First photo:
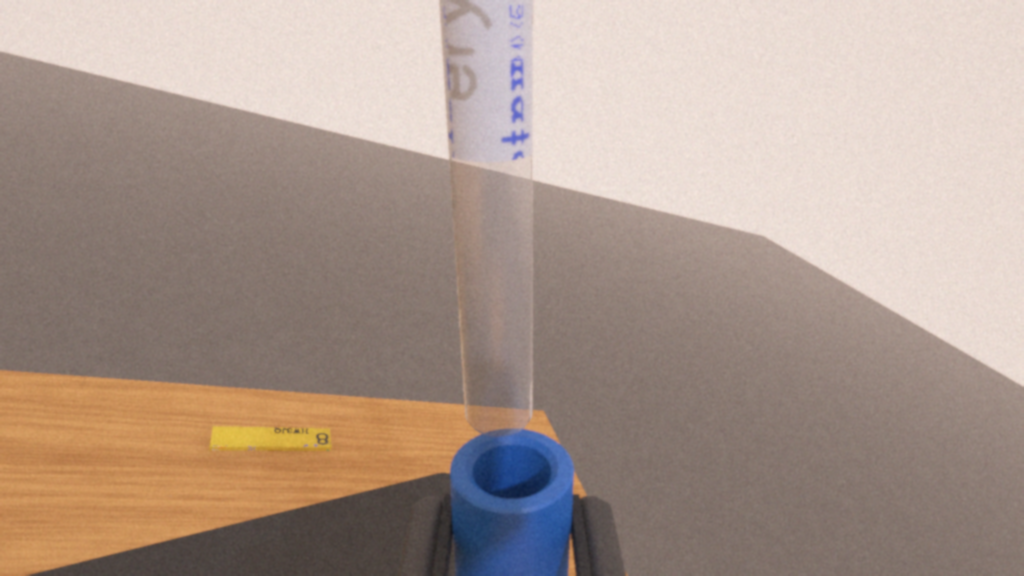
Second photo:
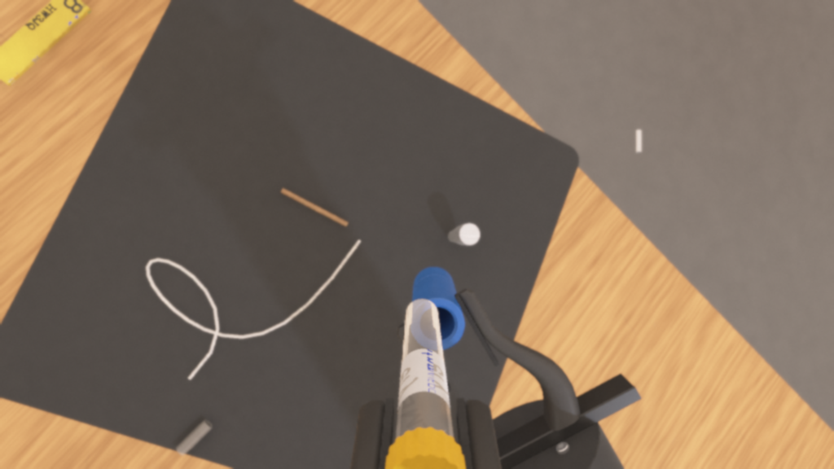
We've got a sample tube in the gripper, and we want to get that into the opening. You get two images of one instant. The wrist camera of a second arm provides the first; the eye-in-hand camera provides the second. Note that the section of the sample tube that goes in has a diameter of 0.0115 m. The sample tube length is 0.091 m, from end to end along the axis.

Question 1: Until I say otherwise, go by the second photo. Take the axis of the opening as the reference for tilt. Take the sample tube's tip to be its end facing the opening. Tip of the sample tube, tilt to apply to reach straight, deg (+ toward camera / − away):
-3°

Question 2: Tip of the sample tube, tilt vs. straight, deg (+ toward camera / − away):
3°

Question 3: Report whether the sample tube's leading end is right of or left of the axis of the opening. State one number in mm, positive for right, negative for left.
-5.4

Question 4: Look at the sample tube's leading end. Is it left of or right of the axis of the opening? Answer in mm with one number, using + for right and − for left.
-5.4

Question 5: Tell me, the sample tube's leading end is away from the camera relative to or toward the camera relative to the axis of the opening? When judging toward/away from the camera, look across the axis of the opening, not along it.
toward

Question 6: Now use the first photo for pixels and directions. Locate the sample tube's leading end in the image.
(499, 416)

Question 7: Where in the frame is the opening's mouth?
(511, 465)

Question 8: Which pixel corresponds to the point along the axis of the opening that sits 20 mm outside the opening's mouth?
(511, 357)

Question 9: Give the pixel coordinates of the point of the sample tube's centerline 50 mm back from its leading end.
(489, 116)

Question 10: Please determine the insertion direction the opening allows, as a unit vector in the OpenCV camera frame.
[0.00, 0.92, 0.40]

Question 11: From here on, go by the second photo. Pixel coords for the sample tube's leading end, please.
(421, 313)

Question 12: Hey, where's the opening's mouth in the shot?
(437, 324)

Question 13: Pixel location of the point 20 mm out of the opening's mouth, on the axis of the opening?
(439, 343)

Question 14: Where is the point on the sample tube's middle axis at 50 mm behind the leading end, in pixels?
(423, 378)

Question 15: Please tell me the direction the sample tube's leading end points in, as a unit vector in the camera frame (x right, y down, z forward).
[0.00, -0.16, 0.99]

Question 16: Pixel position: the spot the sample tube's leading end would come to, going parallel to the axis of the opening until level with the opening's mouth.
(421, 310)

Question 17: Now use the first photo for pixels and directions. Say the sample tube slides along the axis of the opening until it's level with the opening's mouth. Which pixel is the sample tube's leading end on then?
(499, 435)

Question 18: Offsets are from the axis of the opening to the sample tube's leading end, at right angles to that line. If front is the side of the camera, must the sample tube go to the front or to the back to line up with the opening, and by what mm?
To the front, 7.5 mm.

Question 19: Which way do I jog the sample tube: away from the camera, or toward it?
toward
